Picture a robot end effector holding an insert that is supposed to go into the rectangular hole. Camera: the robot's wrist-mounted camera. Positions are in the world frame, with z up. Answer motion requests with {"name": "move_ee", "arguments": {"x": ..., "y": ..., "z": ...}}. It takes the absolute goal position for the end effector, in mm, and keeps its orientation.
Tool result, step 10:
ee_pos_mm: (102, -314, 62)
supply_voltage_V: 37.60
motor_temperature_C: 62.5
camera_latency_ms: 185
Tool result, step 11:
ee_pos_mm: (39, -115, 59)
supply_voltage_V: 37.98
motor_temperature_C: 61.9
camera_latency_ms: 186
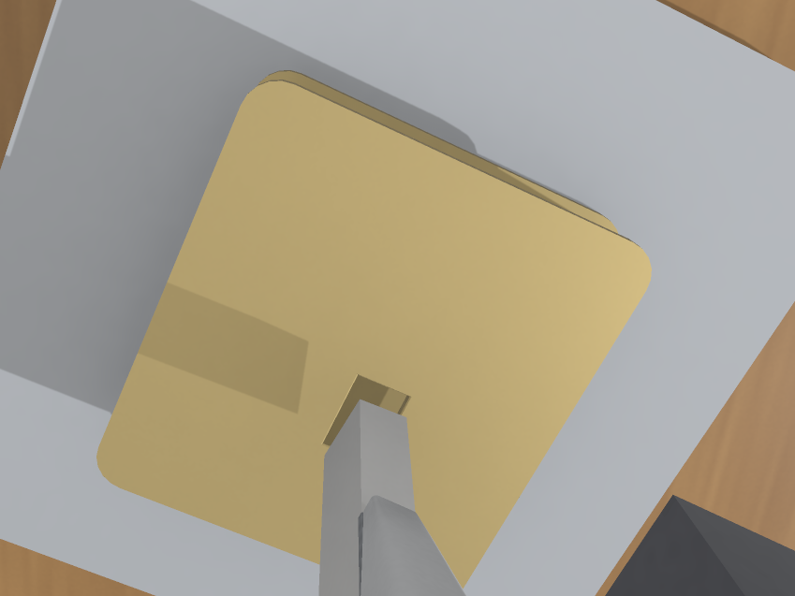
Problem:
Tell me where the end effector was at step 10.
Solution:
(102, -314, 62)
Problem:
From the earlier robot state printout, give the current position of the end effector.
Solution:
(39, -115, 59)
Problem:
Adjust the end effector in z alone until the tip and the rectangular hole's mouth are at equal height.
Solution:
{"name": "move_ee", "arguments": {"x": 39, "y": -115, "z": 51}}
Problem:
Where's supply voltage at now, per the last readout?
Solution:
37.98 V
